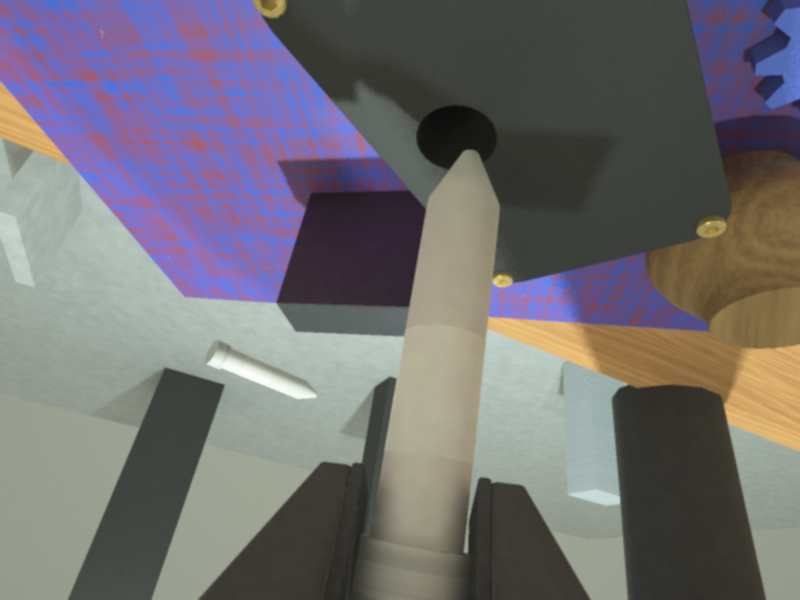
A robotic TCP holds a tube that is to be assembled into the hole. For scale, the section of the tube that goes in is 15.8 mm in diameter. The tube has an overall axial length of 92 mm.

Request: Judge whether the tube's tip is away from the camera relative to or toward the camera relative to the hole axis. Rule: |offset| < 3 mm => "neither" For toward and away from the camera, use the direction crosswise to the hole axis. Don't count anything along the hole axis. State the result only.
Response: neither

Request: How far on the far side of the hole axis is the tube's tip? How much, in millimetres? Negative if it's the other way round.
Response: -1.2

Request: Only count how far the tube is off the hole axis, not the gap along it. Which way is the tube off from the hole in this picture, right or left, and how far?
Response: Right, 3.7 mm

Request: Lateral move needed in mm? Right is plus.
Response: -3.7 mm

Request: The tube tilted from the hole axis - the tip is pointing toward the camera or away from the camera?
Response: Toward

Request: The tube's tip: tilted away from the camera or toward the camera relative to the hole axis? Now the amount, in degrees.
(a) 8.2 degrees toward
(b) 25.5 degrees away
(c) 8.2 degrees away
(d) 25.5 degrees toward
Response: a

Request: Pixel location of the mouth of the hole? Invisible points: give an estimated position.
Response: (456, 139)

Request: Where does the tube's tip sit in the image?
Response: (470, 155)

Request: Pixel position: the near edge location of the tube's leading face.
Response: (471, 149)

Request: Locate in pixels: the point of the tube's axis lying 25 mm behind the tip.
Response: (457, 249)

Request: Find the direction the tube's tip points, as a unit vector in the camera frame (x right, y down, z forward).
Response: [0.17, -0.90, 0.39]

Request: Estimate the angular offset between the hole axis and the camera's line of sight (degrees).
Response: 40.2 degrees

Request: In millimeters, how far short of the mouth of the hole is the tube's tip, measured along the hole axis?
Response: 6.4 mm

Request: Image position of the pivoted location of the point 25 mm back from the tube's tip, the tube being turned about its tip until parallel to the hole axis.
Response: (462, 239)

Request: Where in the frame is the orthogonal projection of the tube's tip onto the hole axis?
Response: (454, 158)

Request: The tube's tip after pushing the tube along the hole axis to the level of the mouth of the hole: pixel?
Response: (472, 136)

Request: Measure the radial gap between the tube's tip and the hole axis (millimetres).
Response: 3.9 mm
